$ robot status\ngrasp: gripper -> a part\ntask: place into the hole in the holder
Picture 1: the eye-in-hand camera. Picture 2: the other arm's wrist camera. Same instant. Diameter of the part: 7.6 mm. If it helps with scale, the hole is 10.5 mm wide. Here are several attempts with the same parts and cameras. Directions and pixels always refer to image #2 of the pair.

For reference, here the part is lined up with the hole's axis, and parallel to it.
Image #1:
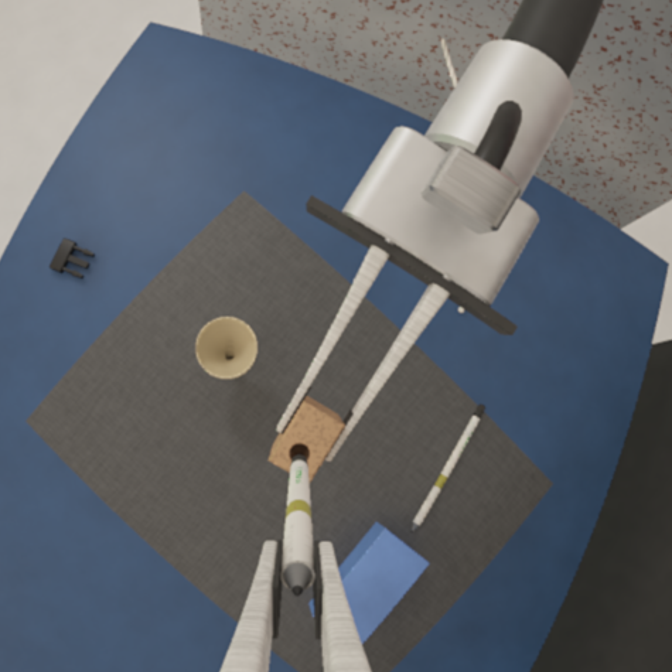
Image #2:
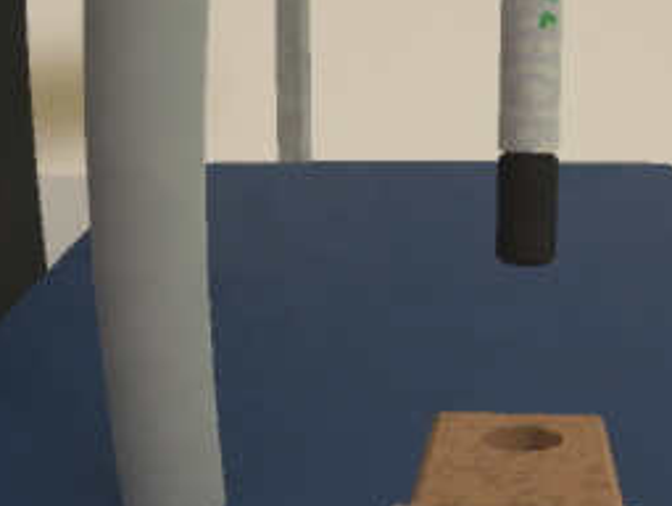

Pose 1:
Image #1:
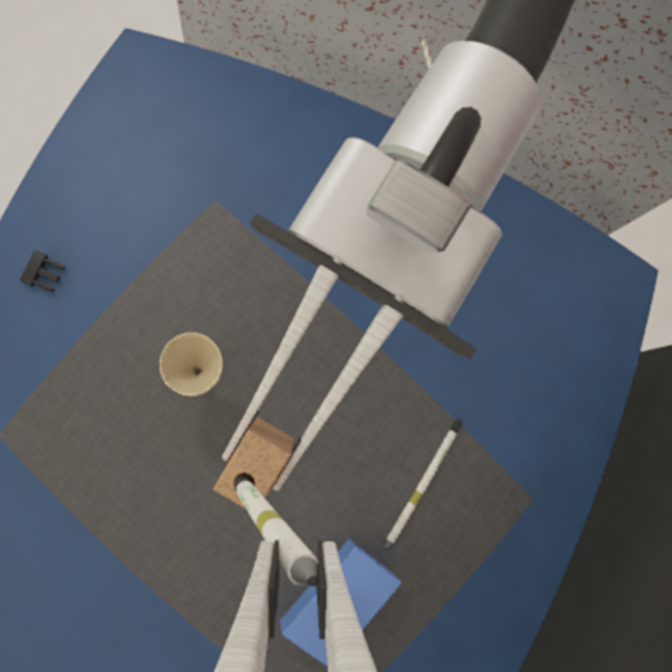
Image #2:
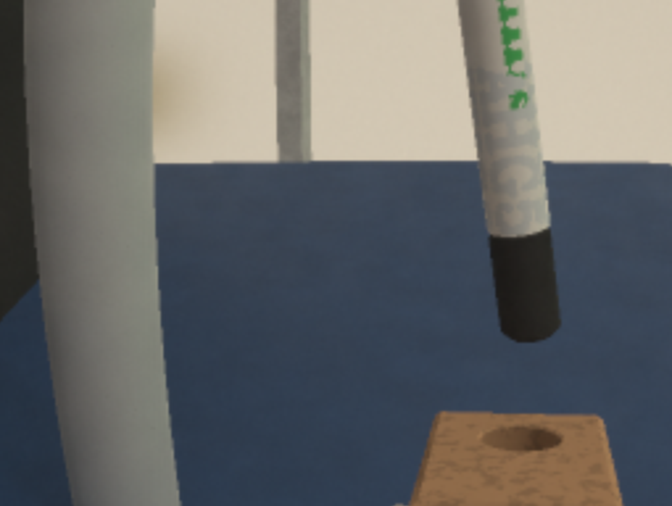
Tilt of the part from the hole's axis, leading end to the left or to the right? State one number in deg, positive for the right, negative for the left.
+8

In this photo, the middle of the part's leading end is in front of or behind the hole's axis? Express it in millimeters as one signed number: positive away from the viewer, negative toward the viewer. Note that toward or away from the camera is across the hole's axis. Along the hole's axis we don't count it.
-2.4

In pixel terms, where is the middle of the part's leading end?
(531,333)

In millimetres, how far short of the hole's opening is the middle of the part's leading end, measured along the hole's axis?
14.5 mm

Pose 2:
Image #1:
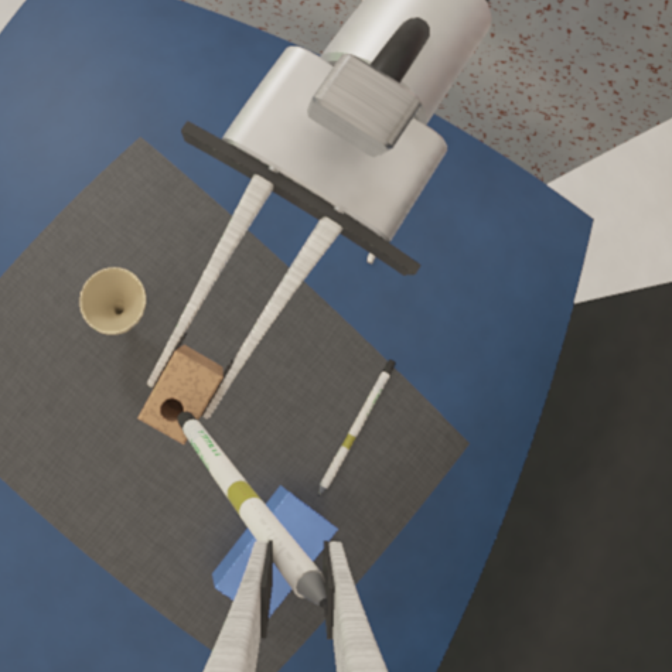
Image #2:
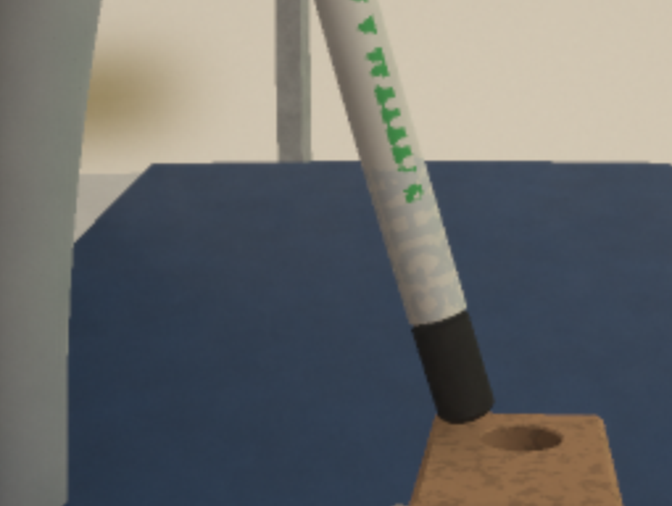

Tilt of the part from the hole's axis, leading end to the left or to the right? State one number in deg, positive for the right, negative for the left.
+17

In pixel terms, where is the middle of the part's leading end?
(468,415)

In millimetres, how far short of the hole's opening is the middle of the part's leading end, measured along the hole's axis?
2.8 mm
